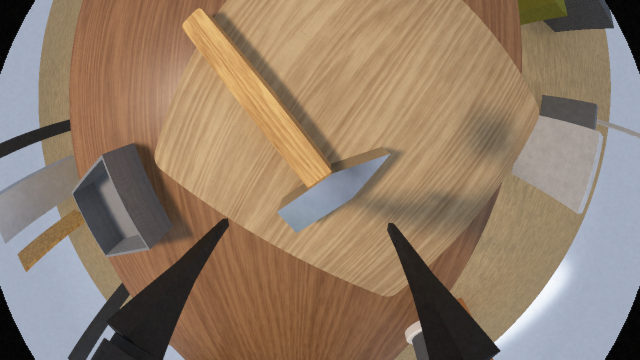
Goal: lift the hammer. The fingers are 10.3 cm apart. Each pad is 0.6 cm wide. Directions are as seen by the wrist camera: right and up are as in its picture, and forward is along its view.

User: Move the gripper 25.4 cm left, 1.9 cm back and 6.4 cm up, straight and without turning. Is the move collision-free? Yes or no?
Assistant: Yes
